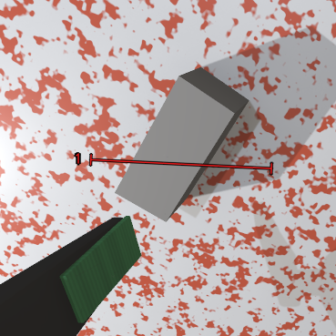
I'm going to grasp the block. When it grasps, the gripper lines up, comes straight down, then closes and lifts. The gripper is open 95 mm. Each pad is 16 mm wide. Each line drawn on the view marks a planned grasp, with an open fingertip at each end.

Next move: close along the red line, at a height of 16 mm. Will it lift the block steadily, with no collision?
Yes.
